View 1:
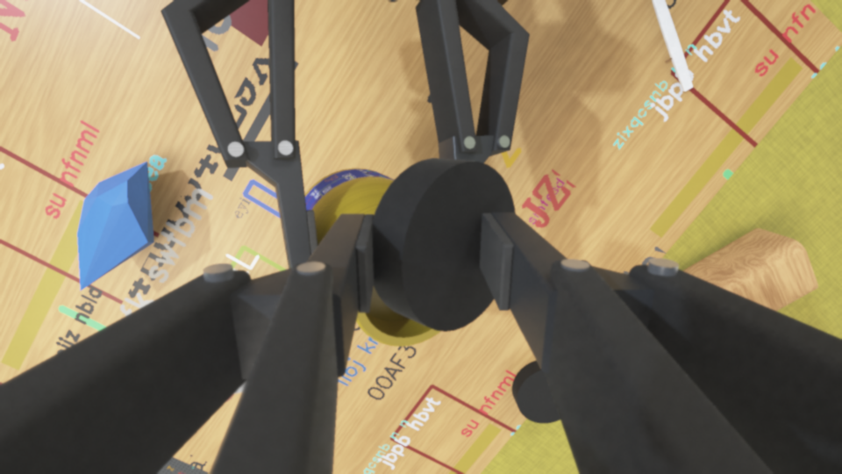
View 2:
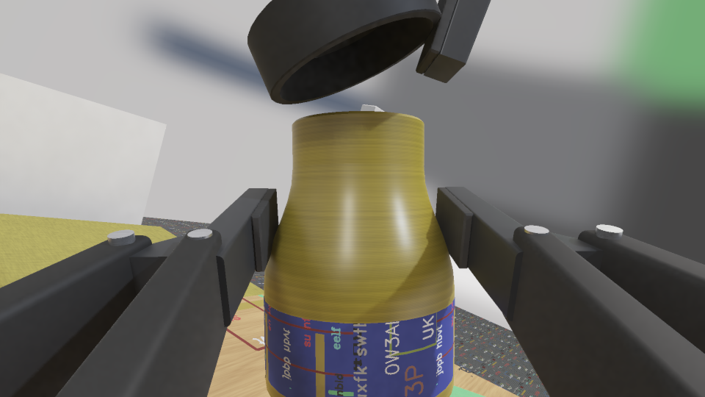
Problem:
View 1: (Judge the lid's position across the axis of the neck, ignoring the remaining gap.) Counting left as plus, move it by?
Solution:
2 mm
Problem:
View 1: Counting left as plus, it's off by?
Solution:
-2 mm
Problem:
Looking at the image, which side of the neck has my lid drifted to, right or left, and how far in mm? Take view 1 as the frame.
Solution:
Right, 2 mm
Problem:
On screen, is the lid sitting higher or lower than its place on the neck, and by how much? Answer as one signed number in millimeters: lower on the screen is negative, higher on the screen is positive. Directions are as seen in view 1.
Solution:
+21 mm
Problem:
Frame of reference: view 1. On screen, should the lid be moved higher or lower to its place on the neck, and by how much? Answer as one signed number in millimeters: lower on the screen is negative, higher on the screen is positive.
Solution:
-21 mm
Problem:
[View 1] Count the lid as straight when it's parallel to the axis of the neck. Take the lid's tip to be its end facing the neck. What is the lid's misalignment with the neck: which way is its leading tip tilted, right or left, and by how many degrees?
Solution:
Left, 23 degrees
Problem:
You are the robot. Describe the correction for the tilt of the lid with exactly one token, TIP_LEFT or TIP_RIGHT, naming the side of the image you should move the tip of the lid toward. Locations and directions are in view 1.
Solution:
TIP_RIGHT
